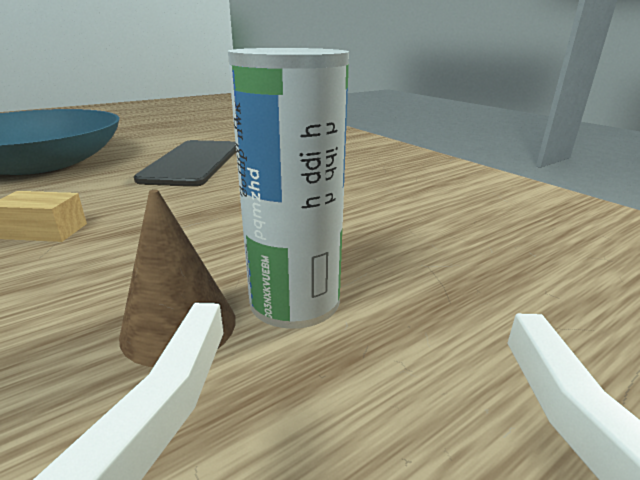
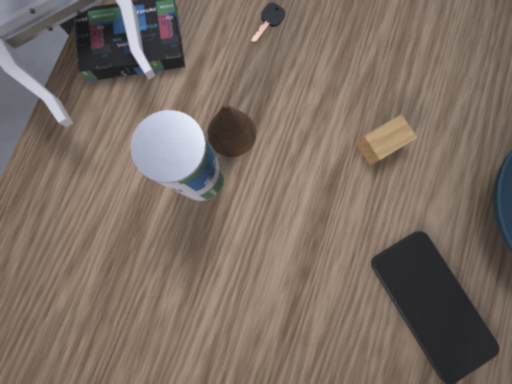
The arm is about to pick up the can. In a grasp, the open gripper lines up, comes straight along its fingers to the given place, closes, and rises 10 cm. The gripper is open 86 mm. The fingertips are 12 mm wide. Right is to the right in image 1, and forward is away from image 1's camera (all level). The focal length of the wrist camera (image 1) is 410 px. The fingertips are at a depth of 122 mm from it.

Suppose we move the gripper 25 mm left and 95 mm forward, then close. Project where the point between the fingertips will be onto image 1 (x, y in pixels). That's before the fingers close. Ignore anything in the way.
(296, 203)

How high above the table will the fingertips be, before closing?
65 mm

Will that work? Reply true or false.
true

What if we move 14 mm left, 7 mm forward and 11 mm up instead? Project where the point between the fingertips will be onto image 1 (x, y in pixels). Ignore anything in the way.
(316, 281)

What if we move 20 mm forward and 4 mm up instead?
(359, 276)

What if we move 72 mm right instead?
(607, 326)

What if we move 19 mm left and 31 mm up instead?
(299, 232)

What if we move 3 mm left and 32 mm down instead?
(348, 401)

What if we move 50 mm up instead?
(377, 161)

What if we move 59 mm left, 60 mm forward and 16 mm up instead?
(208, 198)

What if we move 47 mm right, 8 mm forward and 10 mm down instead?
(504, 334)
